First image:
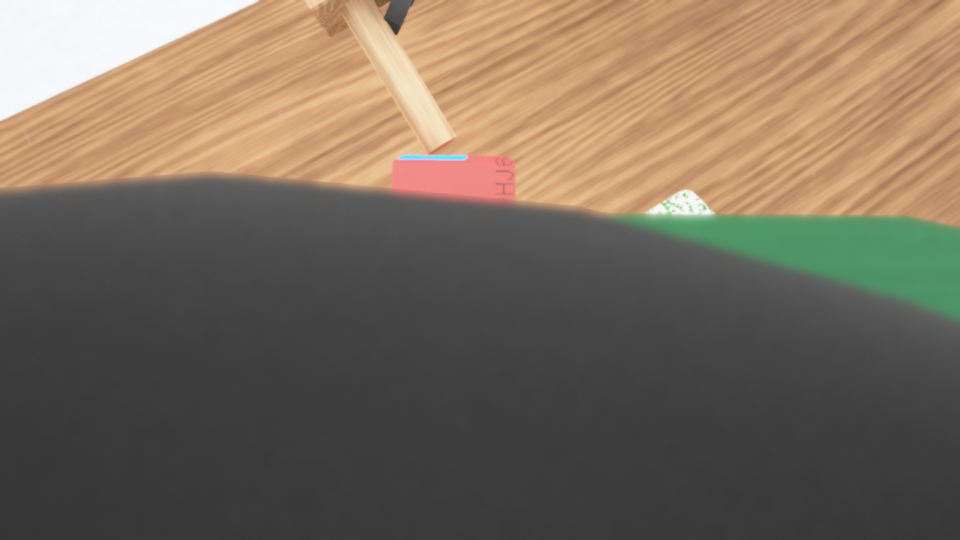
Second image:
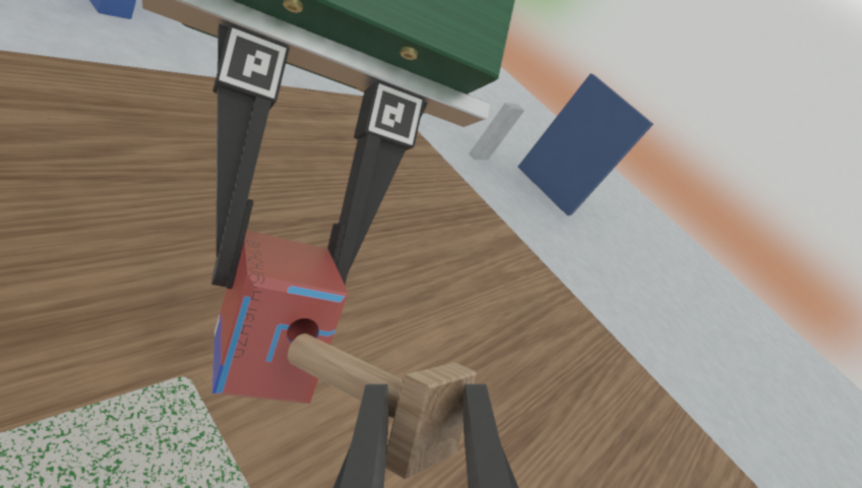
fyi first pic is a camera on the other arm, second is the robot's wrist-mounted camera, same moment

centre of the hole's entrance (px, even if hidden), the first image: [438, 168]
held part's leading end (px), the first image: [442, 146]
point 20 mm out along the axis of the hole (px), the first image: [439, 86]
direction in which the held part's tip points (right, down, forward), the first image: [0.52, 0.84, 0.12]
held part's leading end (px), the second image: [300, 349]
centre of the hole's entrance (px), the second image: [302, 332]
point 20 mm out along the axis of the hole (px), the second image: [313, 375]
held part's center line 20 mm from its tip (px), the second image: [358, 379]
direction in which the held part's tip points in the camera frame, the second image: [-0.80, -0.24, 0.55]
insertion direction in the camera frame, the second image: [-0.33, -0.35, 0.88]
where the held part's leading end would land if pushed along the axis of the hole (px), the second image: [297, 337]
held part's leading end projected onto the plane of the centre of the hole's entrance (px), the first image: [442, 170]
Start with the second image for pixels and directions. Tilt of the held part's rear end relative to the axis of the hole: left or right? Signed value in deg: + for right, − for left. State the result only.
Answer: 34
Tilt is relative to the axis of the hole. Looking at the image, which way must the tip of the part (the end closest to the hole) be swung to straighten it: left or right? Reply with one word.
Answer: right
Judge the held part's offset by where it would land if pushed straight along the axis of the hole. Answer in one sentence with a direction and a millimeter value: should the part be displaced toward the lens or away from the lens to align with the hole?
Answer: It should be displaced 1.2 mm toward the lens.
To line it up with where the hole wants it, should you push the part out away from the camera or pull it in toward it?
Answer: Pull in
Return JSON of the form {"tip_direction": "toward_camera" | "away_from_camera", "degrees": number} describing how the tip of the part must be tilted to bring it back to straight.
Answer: {"tip_direction": "away_from_camera", "degrees": 5}
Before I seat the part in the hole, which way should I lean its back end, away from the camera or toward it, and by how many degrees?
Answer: Toward the camera, by 5 degrees.
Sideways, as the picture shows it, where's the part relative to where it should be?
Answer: Too far left
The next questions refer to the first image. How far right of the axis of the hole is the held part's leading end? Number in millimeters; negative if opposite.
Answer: 0.9
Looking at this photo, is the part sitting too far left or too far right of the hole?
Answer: It's sitting too far right.
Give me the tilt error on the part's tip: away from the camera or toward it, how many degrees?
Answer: Away from the camera, 11°
